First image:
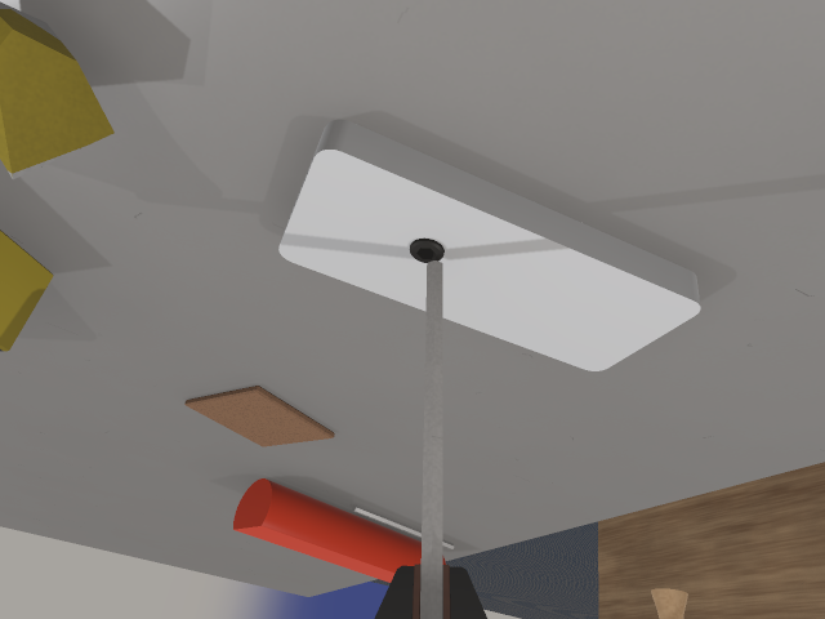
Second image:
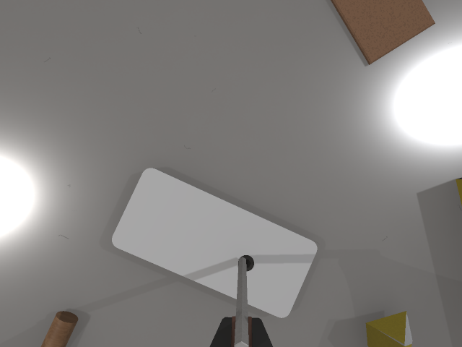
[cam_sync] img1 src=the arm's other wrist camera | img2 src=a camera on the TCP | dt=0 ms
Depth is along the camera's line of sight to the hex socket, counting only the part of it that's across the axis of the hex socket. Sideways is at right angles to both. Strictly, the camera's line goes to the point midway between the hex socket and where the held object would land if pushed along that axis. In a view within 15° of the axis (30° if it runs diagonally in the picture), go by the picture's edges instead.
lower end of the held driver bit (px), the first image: (434, 265)
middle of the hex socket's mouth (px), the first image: (426, 253)
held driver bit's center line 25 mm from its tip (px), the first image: (433, 380)
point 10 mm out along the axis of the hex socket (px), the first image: (418, 296)
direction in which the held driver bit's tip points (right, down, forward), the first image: [0.02, -0.82, 0.57]
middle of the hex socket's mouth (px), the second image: (246, 263)
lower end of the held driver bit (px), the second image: (242, 260)
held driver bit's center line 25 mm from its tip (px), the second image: (242, 280)
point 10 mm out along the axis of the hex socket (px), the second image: (249, 270)
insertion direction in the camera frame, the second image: [-0.11, 0.01, 0.99]
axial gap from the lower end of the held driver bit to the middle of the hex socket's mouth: 1.3 mm
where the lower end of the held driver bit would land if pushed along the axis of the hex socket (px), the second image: (242, 260)
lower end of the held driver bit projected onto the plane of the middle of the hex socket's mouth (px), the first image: (435, 259)
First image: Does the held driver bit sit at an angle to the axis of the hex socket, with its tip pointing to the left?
yes
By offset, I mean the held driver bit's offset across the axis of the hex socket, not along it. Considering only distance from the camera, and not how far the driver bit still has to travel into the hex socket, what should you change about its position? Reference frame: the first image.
Move it closer to the camera
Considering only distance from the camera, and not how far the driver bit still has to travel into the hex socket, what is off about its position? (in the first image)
It is too far from the camera
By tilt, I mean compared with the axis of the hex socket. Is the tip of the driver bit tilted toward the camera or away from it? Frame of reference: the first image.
away
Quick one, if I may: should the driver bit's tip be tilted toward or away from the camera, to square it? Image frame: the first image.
Toward
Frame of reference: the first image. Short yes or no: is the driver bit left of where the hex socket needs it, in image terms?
No
